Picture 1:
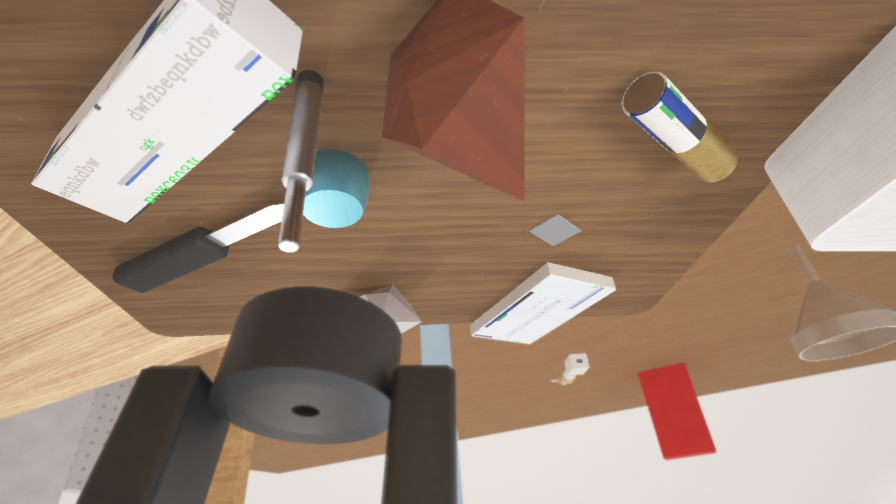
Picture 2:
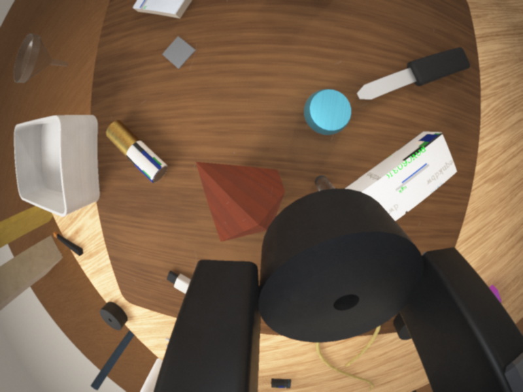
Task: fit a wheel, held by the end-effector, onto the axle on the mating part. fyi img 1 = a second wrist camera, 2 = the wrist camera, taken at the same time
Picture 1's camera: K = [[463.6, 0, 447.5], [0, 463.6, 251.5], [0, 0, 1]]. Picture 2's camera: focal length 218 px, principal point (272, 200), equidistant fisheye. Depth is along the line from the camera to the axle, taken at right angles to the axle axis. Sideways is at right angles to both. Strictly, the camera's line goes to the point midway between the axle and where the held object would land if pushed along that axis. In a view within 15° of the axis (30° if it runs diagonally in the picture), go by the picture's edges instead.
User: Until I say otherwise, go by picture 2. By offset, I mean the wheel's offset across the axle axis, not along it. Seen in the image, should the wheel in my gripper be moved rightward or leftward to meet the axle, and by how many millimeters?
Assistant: Rightward, 10 mm
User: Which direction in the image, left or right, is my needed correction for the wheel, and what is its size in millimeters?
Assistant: Right, 10 mm
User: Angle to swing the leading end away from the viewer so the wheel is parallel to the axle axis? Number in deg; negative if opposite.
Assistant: 10
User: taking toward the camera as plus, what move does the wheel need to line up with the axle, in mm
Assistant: -6 mm
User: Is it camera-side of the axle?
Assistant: Yes.
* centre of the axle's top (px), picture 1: (288, 247)
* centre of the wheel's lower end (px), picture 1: (322, 333)
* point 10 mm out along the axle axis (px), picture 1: (284, 278)
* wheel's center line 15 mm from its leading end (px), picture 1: (310, 389)
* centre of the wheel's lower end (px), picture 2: (329, 249)
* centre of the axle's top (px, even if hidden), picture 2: (345, 218)
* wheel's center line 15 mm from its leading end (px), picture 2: (341, 286)
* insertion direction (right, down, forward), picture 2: [0.08, -0.29, 0.95]
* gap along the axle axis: 27 mm
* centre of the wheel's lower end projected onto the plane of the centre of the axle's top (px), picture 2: (318, 217)
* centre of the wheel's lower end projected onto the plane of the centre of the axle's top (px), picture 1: (328, 245)
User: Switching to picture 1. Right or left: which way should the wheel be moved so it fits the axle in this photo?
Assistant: left
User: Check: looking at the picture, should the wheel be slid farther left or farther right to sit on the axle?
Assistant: Farther left
